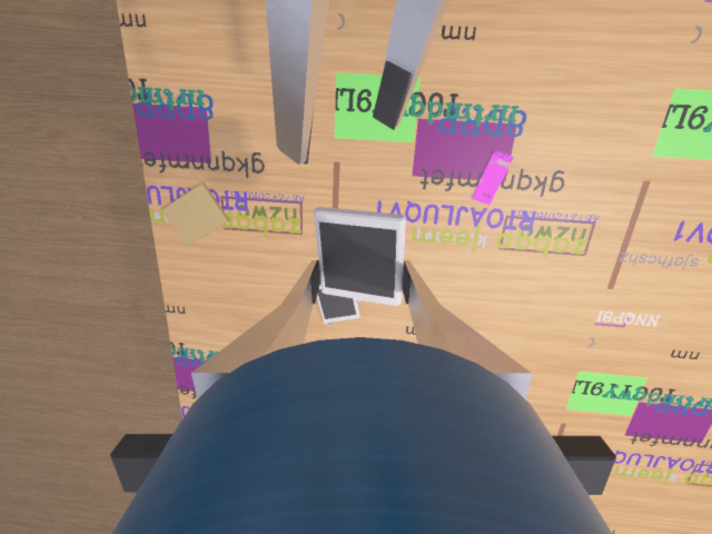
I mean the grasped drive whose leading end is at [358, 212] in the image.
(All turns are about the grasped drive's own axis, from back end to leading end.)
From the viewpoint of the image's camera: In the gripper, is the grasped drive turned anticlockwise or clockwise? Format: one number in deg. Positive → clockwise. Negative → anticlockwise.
17.0
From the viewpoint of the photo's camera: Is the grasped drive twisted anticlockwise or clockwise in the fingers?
clockwise
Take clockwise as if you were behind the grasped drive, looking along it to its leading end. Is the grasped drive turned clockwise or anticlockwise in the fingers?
anticlockwise
